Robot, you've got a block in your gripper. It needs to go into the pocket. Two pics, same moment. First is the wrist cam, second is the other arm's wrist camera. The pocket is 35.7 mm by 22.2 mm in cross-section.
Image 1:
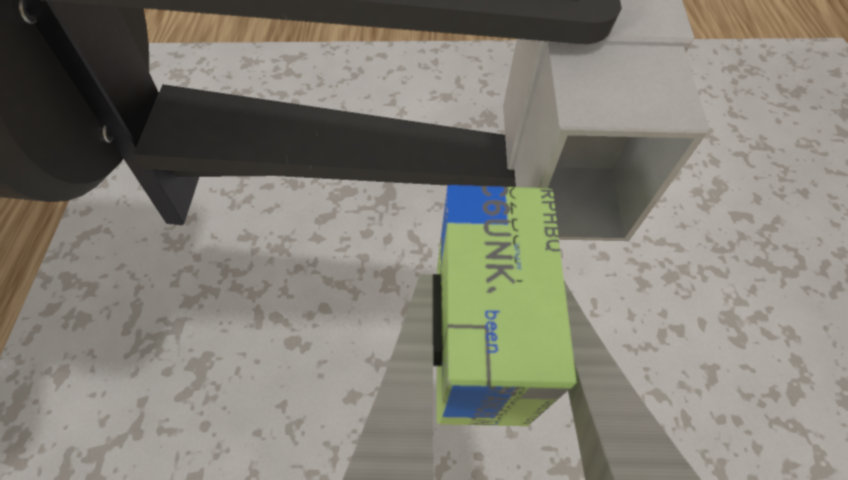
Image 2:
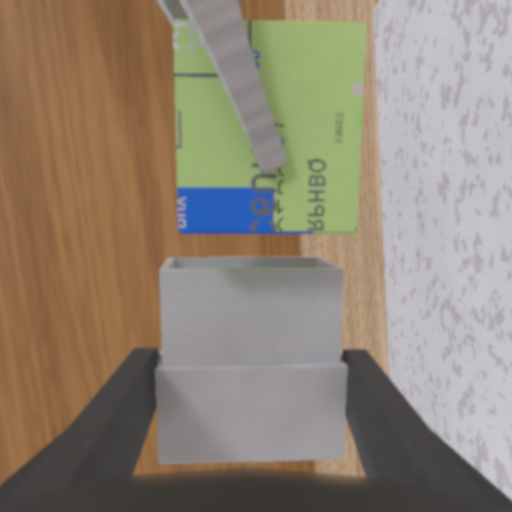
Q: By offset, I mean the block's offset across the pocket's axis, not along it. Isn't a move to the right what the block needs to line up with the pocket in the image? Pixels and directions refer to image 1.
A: Yes
